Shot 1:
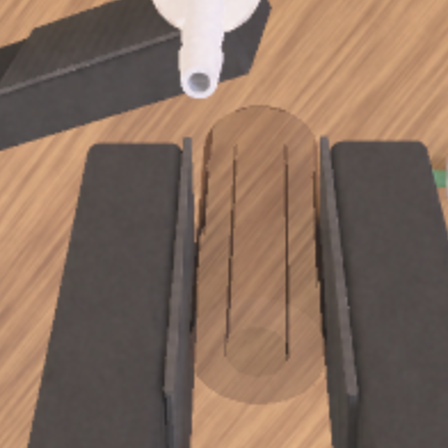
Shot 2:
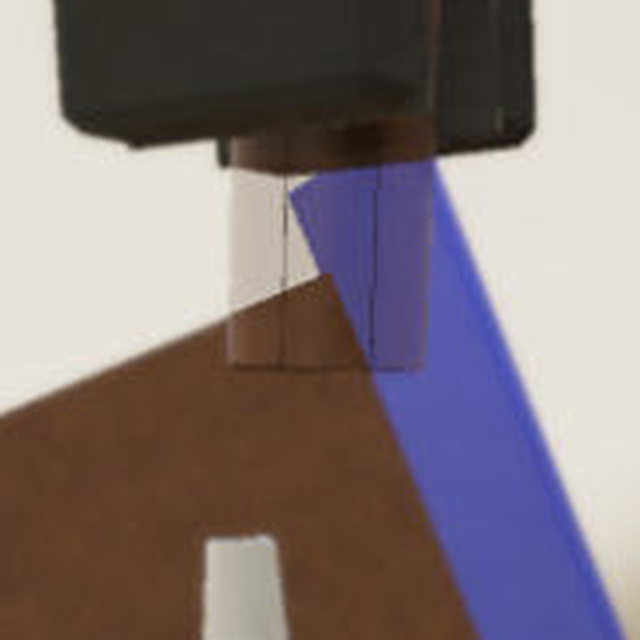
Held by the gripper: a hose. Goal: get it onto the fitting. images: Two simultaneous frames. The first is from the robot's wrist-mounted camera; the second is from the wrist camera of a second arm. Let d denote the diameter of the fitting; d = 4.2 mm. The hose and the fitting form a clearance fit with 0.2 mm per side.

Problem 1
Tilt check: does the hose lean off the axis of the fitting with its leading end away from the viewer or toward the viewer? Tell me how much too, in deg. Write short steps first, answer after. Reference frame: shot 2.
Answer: If it were straight, the hose would be seen about 91° from end-on
It's seen about 88° from end-on
Its tail end leans 91 - 88 = 3° toward the viewer, so its leading end points away from the viewer
Answer: 3 deg away
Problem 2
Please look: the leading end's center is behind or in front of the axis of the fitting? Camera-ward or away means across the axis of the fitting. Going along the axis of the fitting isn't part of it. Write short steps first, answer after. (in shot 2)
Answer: Shot 2: leading end at [326, 369], fitting at [241, 541]
Shot 1: leading end at [260, 152], fitting at [199, 82]
Let g be the gap along the axis, d the offset away from shot 2's camera, and s the offset to the right in shot 2
s ≈ 4.6 mm
In shot 2 it looks 8.4 mm out along the axis: 1.0 g + 0.06 d = 8.4
In shot 1 it looks 5.7 mm across the axis (right is positive): 0.88 d + 0.47 s = 5.7
Solving: g = 8.2 mm, d = 4.0 mm
Answer: behind
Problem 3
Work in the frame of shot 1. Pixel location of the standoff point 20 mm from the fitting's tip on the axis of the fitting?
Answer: [191, 198]
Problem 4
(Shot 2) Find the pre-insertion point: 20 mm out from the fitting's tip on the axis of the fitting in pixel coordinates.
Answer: [223, 120]
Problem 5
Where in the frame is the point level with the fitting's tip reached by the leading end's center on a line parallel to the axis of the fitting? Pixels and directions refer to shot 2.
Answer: [331, 532]
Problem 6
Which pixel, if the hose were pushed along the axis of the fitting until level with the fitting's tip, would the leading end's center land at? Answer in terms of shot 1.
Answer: [259, 107]
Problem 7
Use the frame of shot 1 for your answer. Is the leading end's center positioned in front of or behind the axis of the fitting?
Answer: behind
